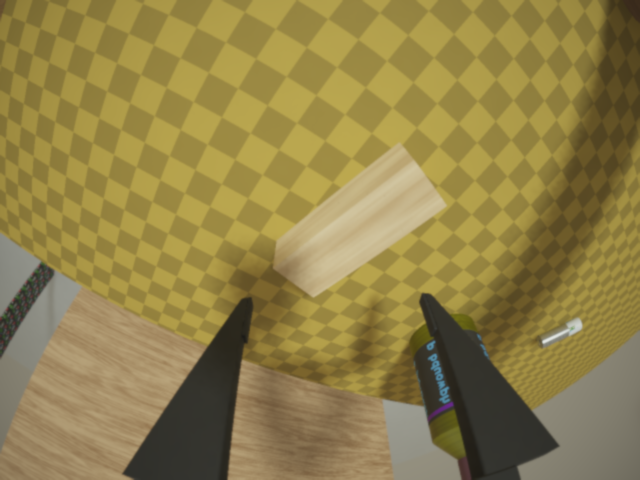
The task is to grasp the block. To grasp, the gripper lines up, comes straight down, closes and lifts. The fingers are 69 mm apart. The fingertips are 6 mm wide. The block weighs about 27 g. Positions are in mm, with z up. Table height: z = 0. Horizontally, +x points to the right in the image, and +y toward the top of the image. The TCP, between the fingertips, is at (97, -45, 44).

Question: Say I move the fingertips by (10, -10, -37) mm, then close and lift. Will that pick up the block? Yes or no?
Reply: No

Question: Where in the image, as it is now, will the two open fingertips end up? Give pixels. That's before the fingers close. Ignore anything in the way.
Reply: (284, 259) and (415, 257)

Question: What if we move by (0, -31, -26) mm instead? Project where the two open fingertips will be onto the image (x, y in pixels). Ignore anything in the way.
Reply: (267, 304) and (395, 301)

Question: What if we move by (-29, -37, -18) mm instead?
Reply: (216, 320) and (343, 321)
